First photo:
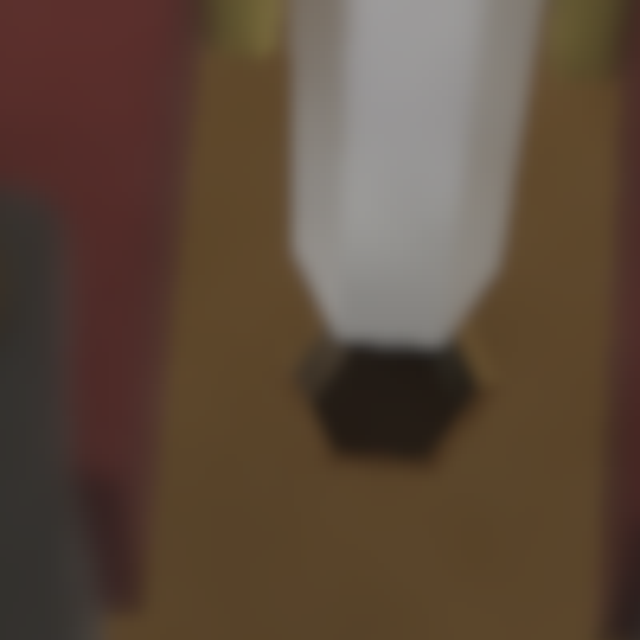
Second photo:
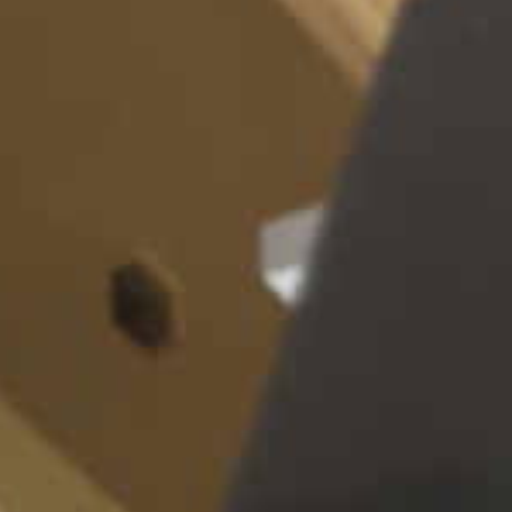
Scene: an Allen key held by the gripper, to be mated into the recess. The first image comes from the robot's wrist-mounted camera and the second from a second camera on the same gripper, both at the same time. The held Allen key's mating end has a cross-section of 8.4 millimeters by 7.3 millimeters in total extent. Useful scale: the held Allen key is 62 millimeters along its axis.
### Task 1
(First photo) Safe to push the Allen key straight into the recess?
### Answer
Yes. It's lined up and straight, so guide it straight in.
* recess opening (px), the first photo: [387, 375]
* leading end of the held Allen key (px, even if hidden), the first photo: [396, 262]
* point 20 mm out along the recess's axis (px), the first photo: [397, 232]
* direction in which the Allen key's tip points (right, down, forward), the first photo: [-0.06, 0.46, 0.89]
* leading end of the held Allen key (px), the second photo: [288, 262]
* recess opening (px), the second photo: [148, 303]
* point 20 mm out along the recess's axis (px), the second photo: [324, 251]
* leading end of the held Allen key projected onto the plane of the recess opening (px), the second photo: [148, 303]
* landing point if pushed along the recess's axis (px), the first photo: [387, 374]

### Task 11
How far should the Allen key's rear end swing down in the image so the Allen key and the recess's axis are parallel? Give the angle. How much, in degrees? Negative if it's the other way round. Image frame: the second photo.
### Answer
0
